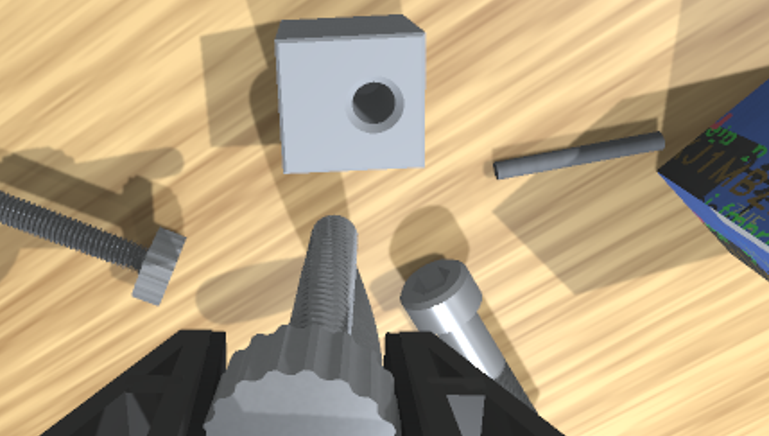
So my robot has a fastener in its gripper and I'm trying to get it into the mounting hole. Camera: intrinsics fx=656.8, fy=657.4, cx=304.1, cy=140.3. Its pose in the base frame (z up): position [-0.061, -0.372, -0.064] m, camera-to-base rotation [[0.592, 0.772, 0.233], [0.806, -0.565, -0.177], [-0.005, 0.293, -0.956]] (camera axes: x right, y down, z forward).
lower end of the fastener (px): [334, 235]
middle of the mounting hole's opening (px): [374, 105]
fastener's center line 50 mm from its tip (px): [310, 392]
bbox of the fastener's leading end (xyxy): [311, 214, 357, 256]
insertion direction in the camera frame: [0.01, -0.29, 0.96]
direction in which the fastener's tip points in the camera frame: [0.11, -0.29, 0.95]
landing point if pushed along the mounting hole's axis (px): [328, 171]

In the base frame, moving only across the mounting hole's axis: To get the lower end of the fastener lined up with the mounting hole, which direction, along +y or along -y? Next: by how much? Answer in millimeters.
+y, 20.0 mm

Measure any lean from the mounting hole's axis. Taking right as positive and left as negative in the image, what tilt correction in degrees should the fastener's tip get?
-5.8°

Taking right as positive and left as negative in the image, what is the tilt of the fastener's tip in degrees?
5.8°

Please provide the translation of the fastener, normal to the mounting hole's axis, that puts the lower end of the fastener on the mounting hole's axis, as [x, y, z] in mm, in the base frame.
[-7.7, 20.0, 0.0]

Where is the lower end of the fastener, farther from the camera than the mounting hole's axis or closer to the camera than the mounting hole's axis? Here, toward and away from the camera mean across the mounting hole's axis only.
farther

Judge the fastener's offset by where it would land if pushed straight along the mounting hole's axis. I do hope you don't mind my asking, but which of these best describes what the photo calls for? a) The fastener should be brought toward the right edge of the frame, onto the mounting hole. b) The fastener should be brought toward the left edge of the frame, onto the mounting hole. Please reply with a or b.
a

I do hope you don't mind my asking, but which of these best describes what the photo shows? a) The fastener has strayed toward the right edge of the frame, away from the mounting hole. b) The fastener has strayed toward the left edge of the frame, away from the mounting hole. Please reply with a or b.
b

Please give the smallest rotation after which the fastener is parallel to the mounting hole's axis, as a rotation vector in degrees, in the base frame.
[-5, 4, 0]
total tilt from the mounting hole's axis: 6.0 deg
